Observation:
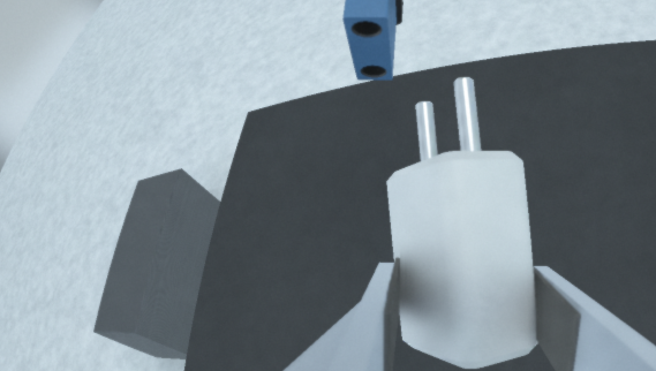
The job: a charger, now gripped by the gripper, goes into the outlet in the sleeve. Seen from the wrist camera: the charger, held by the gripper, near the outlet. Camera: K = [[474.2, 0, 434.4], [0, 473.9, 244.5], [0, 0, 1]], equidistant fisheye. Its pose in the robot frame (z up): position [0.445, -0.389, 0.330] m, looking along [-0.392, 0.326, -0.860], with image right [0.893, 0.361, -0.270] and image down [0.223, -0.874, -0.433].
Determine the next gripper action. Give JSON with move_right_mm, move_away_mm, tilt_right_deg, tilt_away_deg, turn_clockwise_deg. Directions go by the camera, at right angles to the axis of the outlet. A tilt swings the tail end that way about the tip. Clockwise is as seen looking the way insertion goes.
{"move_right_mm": -16.9, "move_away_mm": -6.6, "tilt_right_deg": -7, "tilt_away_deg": -9, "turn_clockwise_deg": -25}
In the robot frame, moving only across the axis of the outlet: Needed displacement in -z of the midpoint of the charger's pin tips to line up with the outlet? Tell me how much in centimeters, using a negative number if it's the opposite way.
-1.17
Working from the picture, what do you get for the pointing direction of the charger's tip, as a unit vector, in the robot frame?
[-0.29, 0.82, 0.48]
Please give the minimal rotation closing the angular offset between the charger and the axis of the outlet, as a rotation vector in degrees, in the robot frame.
[-11, -2, -3]
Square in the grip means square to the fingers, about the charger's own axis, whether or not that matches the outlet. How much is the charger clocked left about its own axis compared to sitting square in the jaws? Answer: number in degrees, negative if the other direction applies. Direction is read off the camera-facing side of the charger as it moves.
-25.9
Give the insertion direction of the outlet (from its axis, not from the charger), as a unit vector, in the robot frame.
[-0.25, 0.92, 0.31]
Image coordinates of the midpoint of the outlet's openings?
[370, 52]
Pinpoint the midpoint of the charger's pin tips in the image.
[442, 91]
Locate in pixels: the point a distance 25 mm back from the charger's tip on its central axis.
[452, 197]
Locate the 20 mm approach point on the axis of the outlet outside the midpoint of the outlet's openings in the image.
[364, 133]
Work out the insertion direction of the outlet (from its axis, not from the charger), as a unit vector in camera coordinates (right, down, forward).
[0.02, -0.99, 0.13]
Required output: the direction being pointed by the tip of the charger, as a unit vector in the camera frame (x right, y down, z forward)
[-0.09, -1.00, -0.03]
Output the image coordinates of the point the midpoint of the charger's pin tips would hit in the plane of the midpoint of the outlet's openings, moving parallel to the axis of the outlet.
[442, 68]
